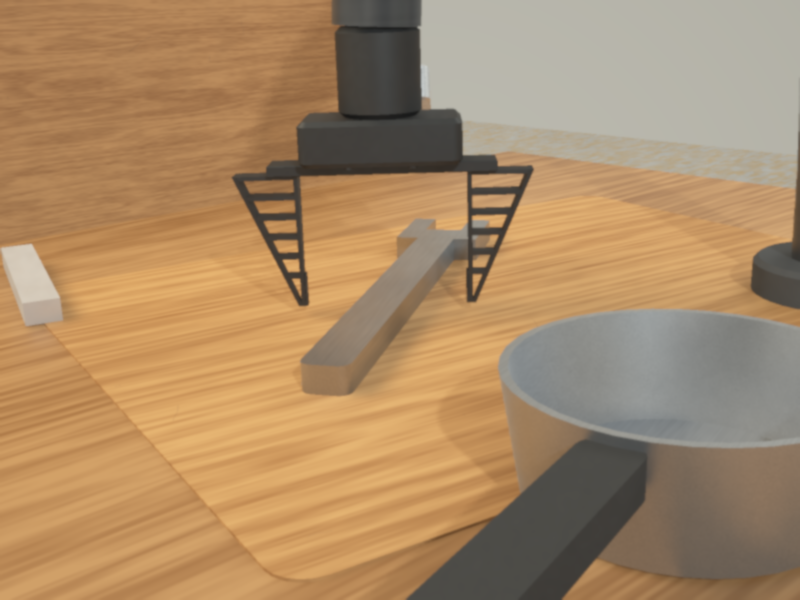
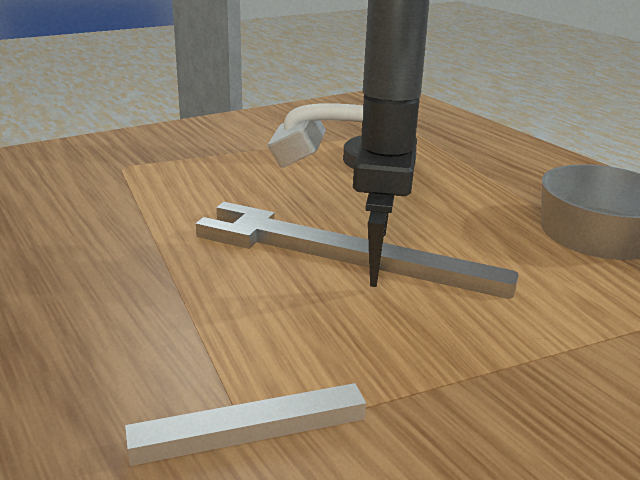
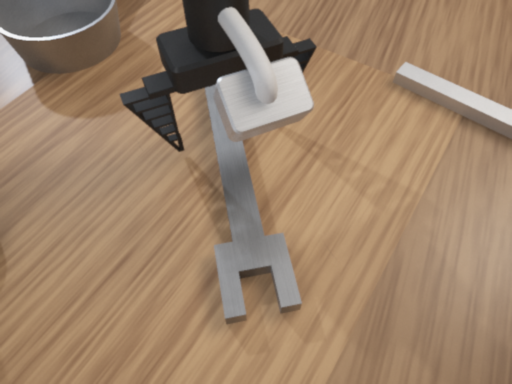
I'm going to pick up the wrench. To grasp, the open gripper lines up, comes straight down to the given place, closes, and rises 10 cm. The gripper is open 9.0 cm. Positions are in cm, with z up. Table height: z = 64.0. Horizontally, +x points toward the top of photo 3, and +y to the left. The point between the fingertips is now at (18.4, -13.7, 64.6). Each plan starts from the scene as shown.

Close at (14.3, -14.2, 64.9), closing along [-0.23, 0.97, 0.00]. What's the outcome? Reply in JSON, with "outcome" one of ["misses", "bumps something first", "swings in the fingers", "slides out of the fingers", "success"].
{"outcome": "success"}

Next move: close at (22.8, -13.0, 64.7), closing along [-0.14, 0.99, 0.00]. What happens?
It swings in the fingers, since they grip too far from its center of mass.

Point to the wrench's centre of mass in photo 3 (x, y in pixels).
(233, 165)

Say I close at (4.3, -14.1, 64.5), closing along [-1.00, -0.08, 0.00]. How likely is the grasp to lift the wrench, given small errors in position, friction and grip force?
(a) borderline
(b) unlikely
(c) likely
b

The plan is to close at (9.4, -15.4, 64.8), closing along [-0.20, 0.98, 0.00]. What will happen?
It swings in the fingers, since they grip too far from its center of mass.

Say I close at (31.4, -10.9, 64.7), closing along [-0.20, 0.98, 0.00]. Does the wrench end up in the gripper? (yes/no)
no

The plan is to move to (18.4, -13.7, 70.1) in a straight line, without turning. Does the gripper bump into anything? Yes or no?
No

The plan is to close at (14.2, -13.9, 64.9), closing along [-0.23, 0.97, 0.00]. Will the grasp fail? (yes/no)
no

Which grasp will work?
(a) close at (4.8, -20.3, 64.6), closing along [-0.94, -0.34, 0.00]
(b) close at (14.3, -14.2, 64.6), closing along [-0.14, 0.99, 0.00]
(b)

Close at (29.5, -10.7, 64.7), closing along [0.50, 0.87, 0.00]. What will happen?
It slips out of the fingers as they lift.

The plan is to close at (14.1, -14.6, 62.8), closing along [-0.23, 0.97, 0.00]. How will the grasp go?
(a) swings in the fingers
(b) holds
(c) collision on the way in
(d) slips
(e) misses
c

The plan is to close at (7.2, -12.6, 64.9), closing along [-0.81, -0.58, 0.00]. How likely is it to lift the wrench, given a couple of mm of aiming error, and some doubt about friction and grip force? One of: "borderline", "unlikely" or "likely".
unlikely

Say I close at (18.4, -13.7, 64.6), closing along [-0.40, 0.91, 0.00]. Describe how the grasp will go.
It swings in the fingers, since they grip too far from its center of mass.

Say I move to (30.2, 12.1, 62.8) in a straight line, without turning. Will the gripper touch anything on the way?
Yes
